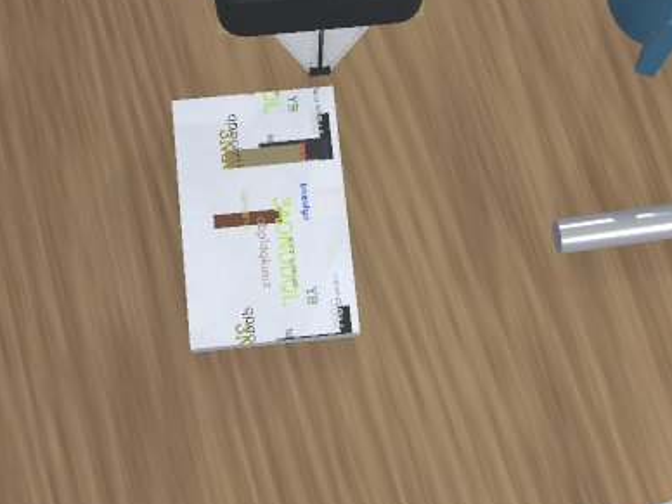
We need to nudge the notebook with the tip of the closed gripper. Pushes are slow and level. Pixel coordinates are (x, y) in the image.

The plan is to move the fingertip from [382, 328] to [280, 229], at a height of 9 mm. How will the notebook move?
It slides, and turns clockwise by about 10° (seen from above).
